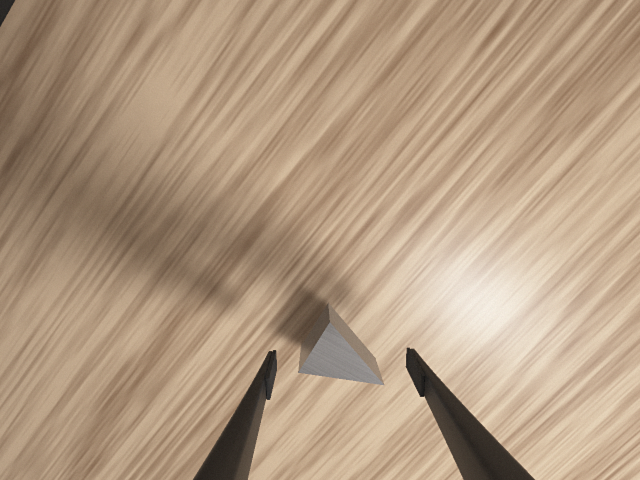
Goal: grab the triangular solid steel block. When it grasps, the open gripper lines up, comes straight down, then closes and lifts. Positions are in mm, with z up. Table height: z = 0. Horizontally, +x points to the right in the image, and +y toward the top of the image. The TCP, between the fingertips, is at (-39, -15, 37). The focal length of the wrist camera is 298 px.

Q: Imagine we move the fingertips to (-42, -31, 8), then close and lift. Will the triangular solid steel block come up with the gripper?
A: Yes

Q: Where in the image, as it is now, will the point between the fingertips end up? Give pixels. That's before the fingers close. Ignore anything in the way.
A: (332, 355)

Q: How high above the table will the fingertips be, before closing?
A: 8 mm

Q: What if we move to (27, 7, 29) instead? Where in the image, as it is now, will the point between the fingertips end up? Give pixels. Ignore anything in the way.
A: (470, 310)

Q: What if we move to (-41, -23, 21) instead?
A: (335, 355)
